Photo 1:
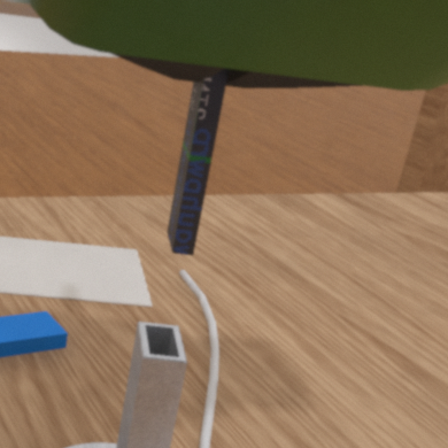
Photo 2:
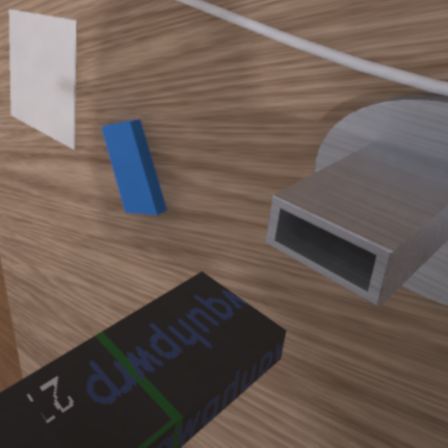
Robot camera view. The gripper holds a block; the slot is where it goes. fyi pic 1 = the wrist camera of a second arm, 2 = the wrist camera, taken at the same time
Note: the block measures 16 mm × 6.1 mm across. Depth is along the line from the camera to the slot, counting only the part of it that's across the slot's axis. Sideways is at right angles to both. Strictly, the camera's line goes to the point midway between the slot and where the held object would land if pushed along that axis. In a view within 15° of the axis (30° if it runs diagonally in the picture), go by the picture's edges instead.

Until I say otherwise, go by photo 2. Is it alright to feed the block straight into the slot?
Yes. It's lined up and straight, so slide it straight in.
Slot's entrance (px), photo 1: [161, 340]
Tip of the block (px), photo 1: [179, 244]
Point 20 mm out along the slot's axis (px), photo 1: [172, 282]
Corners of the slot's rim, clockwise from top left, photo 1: [145, 324], [173, 327], [179, 357], [149, 354]
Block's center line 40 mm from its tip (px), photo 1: [204, 109]
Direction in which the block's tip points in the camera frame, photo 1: [-0.12, 0.91, 0.41]
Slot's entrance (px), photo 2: [321, 247]
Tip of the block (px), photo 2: [239, 311]
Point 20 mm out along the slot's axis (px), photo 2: [272, 281]
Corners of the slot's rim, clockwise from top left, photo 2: [280, 208], [376, 255], [367, 292], [274, 240]
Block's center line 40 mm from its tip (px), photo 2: [74, 430]
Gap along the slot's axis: 3.3 cm
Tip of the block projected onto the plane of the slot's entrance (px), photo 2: [324, 249]
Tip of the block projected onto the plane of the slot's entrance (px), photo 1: [161, 341]
